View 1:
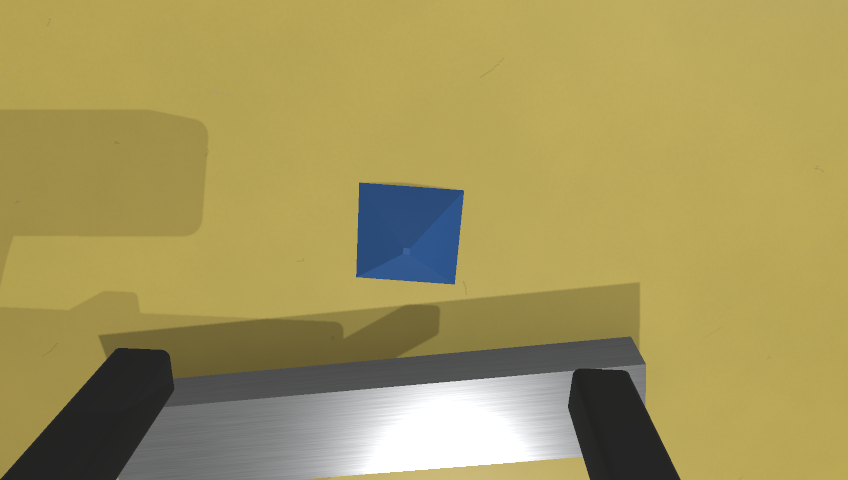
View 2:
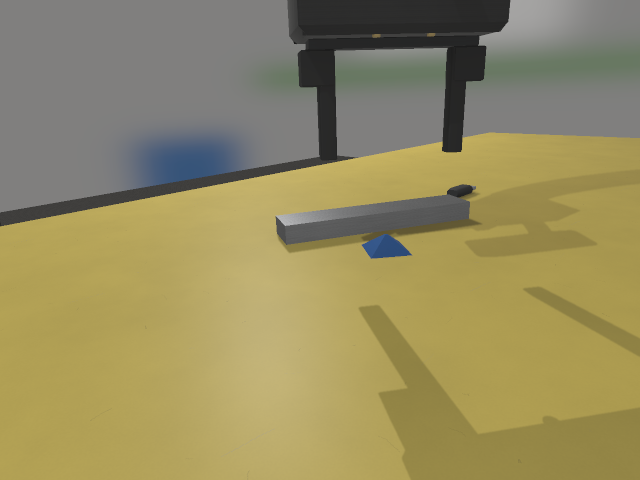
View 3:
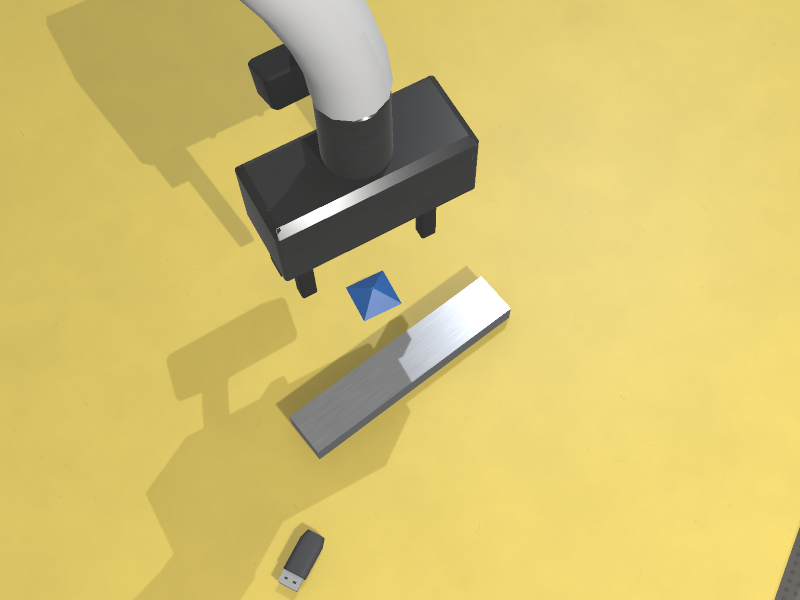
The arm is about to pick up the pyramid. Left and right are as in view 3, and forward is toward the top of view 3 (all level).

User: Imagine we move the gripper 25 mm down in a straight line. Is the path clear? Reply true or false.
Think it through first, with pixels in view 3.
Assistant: Path of the gripper's tip: (366, 259) to (368, 275)
Height above the table: 68 mm to 43 mm
Nothing is in the way.
Answer: true
